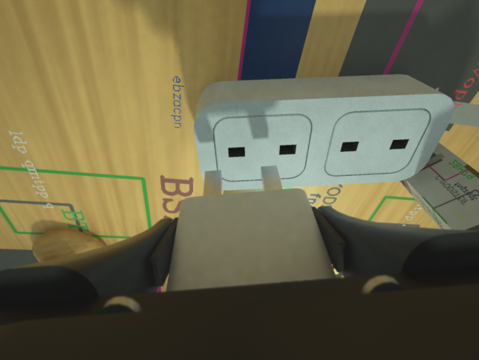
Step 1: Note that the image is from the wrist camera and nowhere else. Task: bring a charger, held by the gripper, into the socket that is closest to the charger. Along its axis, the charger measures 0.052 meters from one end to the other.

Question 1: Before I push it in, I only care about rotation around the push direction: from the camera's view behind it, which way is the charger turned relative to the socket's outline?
Counterclockwise

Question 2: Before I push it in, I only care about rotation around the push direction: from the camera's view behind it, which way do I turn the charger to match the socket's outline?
Clockwise

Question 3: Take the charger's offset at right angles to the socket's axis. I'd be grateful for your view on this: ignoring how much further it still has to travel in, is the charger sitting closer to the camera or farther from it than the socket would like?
farther

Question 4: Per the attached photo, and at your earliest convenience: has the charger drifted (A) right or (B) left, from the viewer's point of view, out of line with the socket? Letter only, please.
B

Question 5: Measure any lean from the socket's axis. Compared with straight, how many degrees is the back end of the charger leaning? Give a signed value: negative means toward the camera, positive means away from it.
+3°

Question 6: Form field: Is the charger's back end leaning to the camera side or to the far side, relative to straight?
The back end leans 3° to the far side.
